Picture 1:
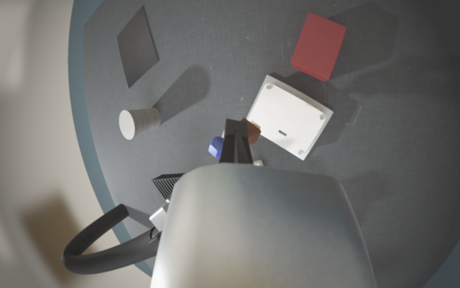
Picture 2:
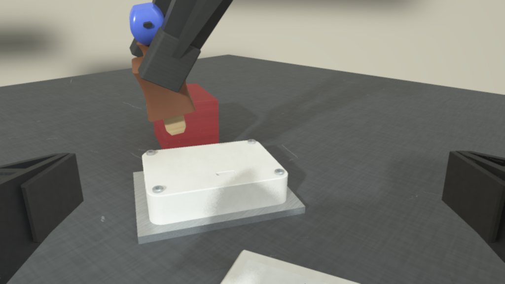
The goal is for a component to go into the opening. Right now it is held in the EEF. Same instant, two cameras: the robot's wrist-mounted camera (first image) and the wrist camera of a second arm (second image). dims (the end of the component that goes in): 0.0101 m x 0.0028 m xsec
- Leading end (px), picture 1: [258, 125]
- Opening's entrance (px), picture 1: [282, 133]
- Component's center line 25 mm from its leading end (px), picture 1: [243, 133]
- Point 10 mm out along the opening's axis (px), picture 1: [281, 135]
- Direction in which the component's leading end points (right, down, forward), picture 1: [0.65, -0.37, 0.67]
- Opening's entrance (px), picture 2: [225, 172]
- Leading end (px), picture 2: [177, 132]
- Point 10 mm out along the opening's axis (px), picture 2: [225, 156]
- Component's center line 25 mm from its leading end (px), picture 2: [166, 91]
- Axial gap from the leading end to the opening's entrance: 26 mm
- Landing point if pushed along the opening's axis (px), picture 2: [180, 178]
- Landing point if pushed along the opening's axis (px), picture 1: [264, 121]

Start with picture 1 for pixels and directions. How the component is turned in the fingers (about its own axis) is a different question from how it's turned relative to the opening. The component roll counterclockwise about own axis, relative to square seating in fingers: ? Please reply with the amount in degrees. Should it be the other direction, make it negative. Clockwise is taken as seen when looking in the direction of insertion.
-6.1

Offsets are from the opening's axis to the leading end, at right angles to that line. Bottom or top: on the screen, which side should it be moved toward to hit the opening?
bottom

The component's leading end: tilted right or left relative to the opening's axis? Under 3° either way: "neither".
Right

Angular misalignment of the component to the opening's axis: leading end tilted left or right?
Right

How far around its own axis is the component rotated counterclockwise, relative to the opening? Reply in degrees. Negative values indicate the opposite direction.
-2.7

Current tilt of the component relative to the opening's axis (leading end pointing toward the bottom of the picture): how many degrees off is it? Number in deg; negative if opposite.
-8.1

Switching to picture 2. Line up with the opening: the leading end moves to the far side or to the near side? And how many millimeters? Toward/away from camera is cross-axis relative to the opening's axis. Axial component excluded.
4 mm to the far side

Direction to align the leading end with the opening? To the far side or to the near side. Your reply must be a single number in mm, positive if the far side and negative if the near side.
4
